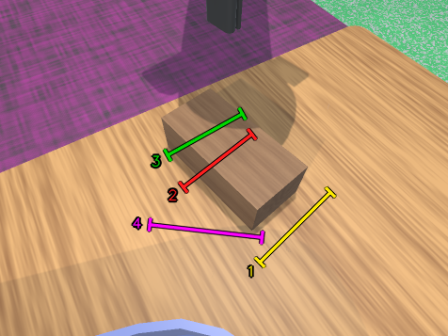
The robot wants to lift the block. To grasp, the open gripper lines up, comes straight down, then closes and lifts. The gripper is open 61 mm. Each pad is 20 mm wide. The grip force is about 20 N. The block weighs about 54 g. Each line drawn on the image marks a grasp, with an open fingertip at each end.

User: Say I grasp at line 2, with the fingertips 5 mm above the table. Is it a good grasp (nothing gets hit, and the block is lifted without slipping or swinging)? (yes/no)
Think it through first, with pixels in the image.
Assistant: Open fingertips: (183, 187) and (251, 134)
Way in: clear.
The fingers overlap it by 24 mm from their tips.
Width at the pads: 38 mm
Once gripped, the pads press on it head-on.
Weight: about 54 g
Center of mass: (229, 155), 7 mm horizontally from the middle of where it's gripped
The pads can hold that.
Answer: yes
